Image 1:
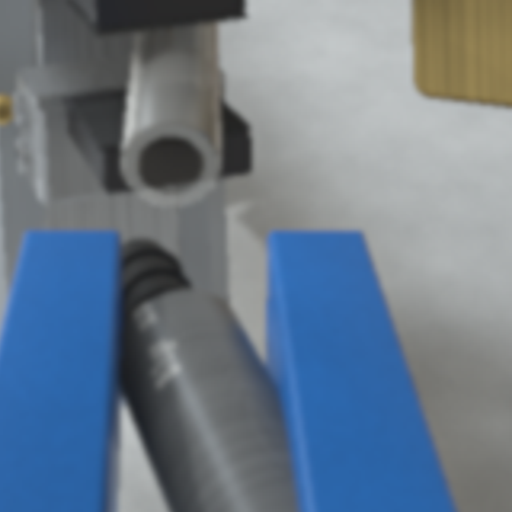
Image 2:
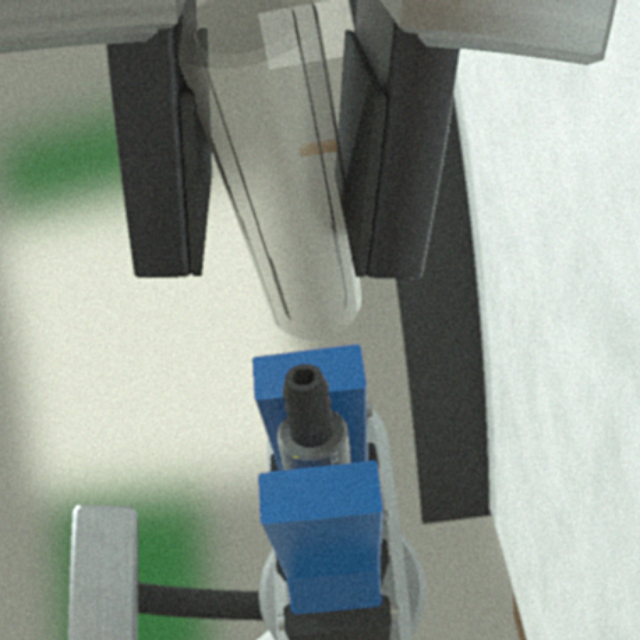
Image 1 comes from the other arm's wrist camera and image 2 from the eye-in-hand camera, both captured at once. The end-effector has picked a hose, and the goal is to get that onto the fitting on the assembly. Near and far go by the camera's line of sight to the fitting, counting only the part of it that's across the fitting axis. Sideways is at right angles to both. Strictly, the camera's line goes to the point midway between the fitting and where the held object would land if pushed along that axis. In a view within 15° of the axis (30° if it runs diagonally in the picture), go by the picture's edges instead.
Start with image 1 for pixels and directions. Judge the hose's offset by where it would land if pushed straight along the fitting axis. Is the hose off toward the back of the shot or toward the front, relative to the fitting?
Toward the back

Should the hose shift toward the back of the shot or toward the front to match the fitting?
Toward the front

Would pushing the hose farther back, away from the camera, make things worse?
Yes

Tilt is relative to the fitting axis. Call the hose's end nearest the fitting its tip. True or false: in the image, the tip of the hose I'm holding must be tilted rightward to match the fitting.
True

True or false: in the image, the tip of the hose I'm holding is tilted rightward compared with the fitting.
False

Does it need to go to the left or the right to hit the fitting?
left

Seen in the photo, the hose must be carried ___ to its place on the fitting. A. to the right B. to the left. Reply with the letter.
B

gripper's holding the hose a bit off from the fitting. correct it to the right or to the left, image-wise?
to the left
